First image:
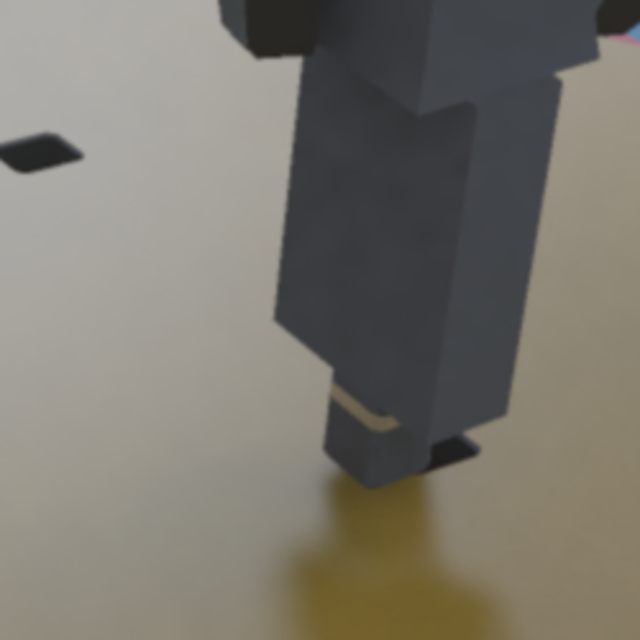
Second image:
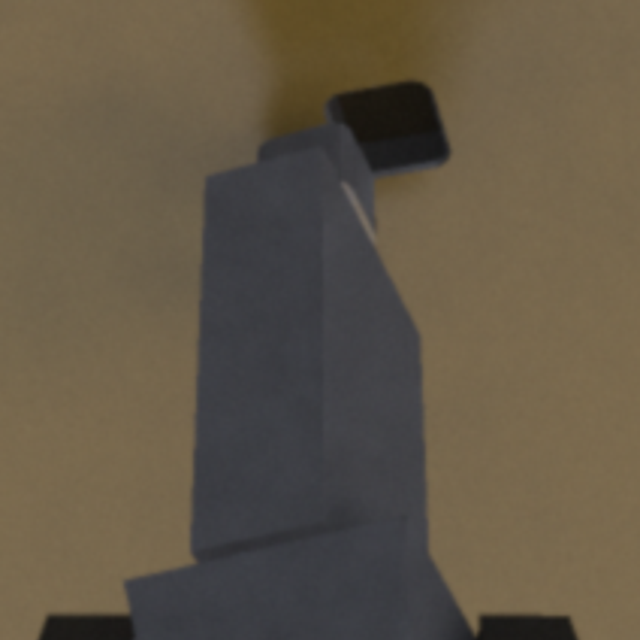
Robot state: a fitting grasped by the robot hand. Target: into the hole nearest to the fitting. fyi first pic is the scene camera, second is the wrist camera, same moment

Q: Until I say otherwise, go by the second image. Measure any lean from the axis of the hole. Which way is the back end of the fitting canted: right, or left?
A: It's canted right.
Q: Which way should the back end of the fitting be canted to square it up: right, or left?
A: It should be canted left.
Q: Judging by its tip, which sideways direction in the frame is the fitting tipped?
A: Left
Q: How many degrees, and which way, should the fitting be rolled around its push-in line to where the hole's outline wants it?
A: 5° clockwise.
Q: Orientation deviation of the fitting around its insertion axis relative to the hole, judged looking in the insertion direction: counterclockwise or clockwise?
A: counterclockwise
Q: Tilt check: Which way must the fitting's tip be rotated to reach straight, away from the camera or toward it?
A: The tip must be rotated 7° away from the camera.
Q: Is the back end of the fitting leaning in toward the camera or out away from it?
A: away
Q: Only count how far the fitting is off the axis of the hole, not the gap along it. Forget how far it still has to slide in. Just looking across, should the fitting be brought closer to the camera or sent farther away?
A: closer
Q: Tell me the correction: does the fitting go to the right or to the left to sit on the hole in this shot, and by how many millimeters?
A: To the right, 4.2 millimeters
